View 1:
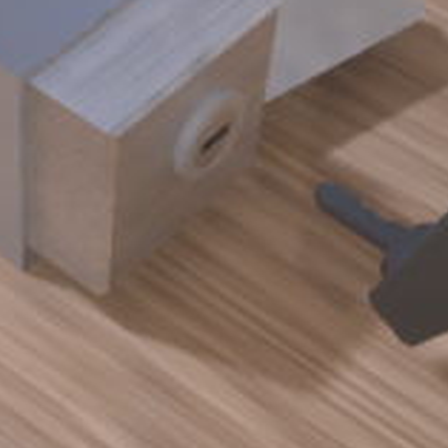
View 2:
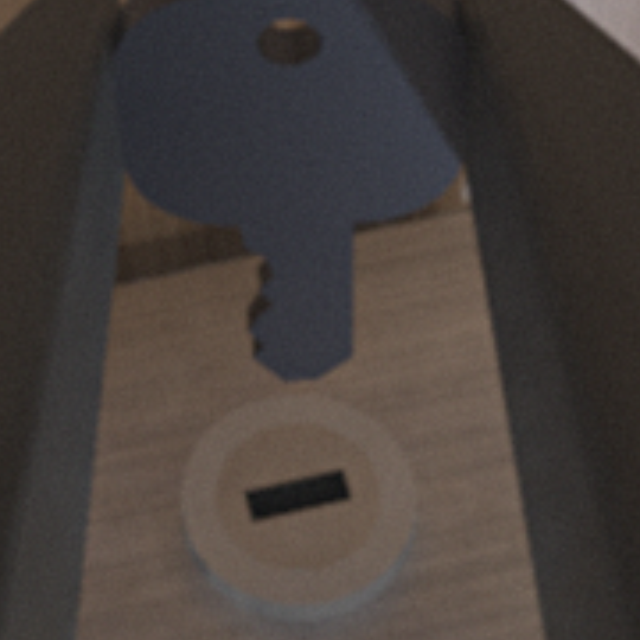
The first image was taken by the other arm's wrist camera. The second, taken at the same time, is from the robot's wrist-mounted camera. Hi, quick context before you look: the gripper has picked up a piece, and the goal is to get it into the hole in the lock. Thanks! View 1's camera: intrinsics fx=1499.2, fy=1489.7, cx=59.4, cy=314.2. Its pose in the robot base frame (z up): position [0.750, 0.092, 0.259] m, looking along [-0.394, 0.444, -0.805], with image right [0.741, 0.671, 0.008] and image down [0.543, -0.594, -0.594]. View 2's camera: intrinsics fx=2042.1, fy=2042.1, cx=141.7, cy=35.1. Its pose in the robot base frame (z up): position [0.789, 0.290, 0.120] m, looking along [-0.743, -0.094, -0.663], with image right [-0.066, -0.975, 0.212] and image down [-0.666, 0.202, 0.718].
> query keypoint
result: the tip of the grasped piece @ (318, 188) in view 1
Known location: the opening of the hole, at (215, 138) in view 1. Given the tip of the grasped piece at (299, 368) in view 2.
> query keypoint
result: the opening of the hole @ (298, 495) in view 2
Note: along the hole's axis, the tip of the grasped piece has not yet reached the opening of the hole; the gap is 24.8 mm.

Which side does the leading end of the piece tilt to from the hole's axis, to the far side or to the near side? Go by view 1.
near side
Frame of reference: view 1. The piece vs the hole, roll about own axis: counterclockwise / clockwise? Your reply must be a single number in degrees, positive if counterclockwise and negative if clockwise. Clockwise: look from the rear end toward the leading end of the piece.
-14
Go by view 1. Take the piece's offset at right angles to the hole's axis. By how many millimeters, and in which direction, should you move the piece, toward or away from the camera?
2.2 mm away from the camera
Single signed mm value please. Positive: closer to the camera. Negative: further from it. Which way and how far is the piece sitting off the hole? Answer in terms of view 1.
2.2
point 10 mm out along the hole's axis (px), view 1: (254, 162)
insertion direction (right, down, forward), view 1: [-0.74, -0.54, 0.39]
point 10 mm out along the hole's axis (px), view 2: (296, 433)
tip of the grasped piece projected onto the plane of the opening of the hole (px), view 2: (302, 531)
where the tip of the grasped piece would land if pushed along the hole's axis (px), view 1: (218, 125)
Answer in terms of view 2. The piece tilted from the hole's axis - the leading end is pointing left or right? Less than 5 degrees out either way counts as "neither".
neither
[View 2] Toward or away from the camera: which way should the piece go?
Away from the camera
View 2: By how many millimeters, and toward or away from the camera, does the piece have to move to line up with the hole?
3.3 mm away from the camera.
